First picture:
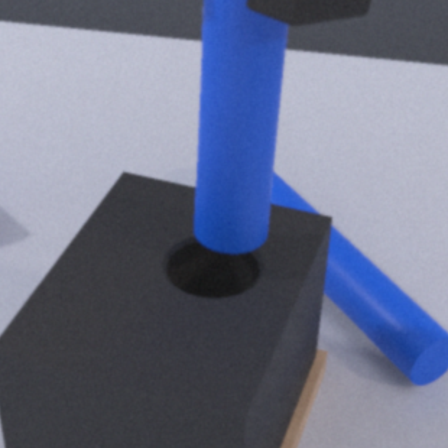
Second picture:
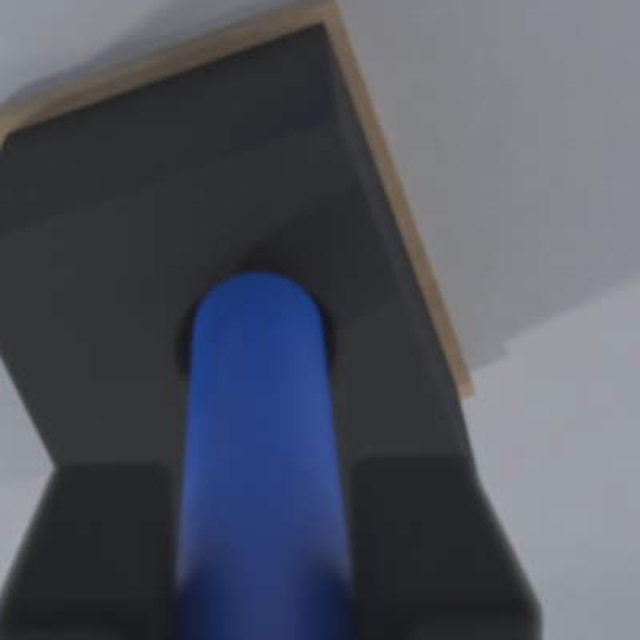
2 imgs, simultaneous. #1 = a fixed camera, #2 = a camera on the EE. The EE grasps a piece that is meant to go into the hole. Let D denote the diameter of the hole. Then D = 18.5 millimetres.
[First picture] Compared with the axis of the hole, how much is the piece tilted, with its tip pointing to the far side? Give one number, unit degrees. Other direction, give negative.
-1
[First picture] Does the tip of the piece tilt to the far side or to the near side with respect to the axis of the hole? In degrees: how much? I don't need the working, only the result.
1 deg to the near side
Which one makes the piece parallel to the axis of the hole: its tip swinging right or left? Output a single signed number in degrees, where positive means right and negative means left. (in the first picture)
2
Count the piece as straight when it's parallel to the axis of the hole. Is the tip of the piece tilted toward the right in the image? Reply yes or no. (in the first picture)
no
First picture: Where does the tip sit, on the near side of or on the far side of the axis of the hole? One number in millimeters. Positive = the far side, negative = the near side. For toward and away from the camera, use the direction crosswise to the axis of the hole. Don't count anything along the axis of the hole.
4.4
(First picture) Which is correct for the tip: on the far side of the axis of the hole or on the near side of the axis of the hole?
Far side
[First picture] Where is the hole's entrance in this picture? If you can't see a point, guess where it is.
(213,265)
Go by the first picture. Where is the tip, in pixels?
(230,231)
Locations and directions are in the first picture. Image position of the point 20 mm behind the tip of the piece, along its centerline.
(237,143)
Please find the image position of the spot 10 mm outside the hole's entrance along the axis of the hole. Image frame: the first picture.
(214,224)
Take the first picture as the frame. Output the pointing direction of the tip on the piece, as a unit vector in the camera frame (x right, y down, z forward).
[-0.08, 0.76, 0.65]
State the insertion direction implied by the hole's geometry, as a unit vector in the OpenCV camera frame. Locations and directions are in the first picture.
[-0.05, 0.75, 0.66]
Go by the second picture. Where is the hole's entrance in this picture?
(258,351)
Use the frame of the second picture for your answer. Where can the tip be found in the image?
(257,331)
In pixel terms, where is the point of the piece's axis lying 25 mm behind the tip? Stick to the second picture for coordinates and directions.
(260,446)
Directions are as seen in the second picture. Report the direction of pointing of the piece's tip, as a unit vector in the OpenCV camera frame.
[0.00, -0.36, 0.93]
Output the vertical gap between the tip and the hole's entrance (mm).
5.3
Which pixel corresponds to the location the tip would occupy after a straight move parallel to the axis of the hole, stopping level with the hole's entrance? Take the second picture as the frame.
(257,310)
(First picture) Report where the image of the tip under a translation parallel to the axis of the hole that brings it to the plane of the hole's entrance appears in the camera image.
(230,252)
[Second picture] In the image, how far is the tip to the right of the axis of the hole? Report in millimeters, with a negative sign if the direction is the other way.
-0.2
